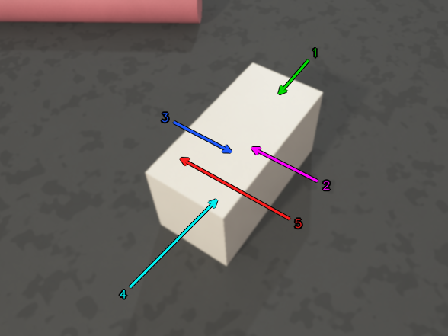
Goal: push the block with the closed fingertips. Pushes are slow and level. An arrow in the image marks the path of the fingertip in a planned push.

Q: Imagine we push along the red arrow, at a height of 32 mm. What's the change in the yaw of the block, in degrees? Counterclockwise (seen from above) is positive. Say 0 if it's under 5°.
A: -43
